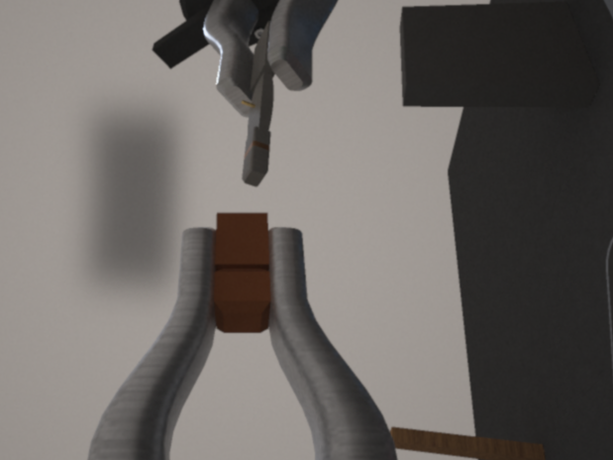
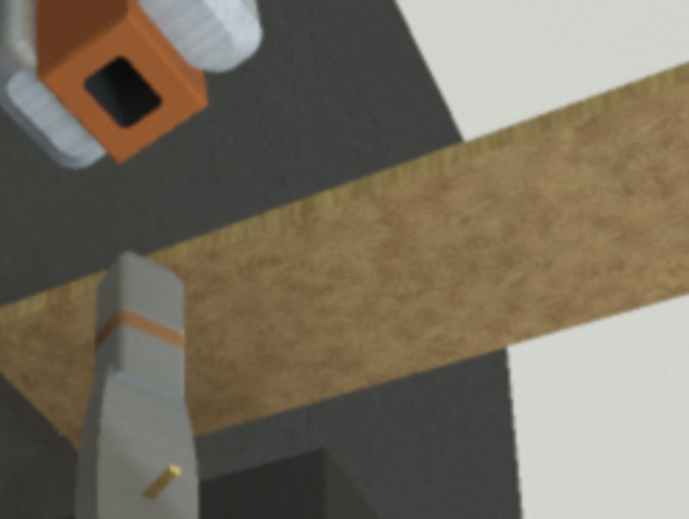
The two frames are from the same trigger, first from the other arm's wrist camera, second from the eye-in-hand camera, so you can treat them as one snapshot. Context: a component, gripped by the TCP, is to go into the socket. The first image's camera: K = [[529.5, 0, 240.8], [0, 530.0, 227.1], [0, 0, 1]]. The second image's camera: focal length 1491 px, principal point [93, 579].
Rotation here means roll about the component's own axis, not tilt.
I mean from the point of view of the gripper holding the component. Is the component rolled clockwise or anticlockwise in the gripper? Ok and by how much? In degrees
31 deg clockwise
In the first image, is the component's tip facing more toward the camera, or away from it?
Toward
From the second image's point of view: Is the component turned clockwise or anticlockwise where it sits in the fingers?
Clockwise
